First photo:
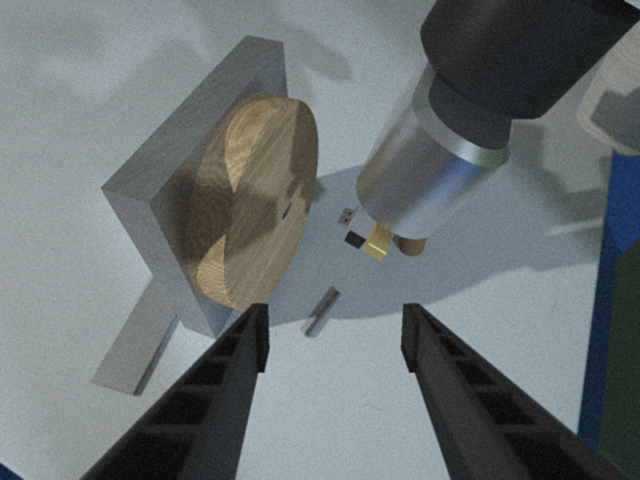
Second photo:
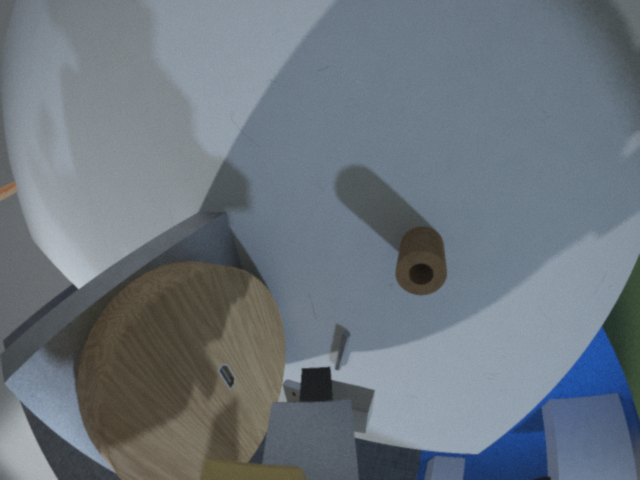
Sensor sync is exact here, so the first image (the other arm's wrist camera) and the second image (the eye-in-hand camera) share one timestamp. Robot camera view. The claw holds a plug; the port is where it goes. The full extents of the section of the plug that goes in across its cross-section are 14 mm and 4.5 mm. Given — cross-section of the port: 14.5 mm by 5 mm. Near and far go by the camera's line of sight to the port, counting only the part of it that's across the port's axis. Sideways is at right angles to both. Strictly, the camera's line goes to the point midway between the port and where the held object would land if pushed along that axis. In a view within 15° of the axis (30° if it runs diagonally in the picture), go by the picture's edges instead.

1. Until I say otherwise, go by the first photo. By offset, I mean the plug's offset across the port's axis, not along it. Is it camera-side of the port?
No.

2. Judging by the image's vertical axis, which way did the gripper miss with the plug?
Up

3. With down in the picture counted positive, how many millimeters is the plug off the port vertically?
-5.0 mm

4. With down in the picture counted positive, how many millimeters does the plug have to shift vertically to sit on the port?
5.0 mm
